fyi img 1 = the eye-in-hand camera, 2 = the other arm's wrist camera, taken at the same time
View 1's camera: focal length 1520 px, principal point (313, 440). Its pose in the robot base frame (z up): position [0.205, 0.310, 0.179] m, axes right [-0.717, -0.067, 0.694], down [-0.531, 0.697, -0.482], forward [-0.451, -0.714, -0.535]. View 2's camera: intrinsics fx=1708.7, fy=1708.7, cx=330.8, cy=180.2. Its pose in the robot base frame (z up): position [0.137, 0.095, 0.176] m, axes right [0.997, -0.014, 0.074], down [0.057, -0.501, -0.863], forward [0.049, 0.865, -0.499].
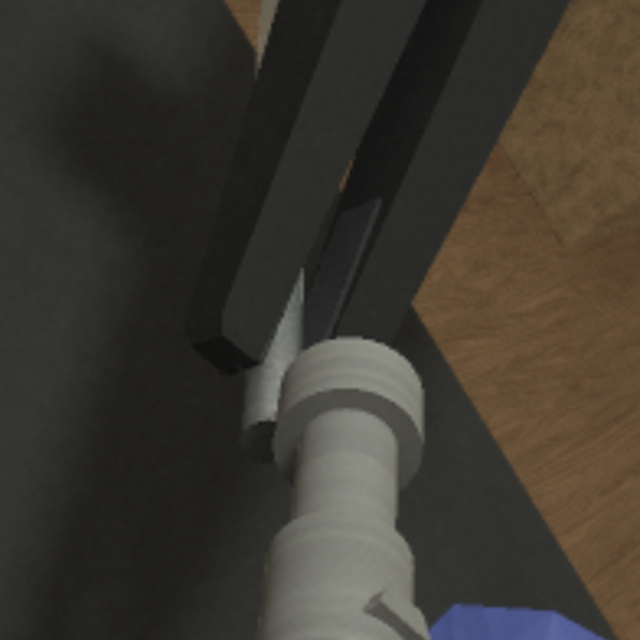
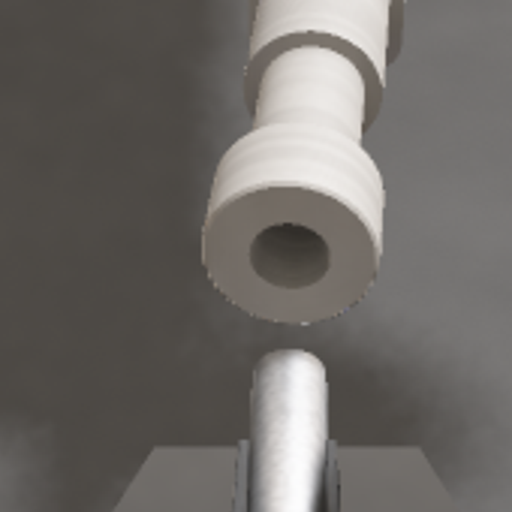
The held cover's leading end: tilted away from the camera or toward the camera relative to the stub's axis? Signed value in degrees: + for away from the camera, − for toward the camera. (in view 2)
+0.2
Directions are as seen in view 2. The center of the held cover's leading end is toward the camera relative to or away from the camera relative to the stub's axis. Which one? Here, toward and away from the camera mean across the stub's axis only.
toward
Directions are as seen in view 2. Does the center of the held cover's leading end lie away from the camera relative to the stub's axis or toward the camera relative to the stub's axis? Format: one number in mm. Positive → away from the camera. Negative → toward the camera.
-11
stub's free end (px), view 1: (269, 442)
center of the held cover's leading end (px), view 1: (351, 395)
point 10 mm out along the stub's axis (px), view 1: (265, 512)
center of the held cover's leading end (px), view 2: (289, 256)
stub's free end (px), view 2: (289, 377)
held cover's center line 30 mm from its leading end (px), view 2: (317, 55)
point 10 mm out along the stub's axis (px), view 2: (290, 297)
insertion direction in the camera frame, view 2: [0.01, 0.57, -0.82]
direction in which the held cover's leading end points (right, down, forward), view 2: [-0.06, 0.57, -0.82]
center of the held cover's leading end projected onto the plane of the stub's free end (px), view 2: (289, 267)
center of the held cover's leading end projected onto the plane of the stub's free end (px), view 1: (351, 385)
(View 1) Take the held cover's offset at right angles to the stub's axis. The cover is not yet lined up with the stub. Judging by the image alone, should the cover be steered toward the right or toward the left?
Toward the left
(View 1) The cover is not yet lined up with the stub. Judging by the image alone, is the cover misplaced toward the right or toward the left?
Toward the right
